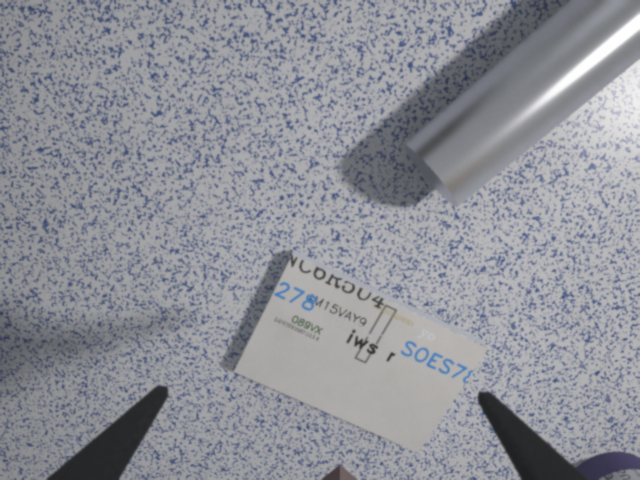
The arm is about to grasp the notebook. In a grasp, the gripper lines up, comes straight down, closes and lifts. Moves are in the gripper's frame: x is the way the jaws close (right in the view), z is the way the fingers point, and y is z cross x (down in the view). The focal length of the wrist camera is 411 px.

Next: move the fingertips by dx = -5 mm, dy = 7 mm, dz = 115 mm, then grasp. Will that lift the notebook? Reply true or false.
false
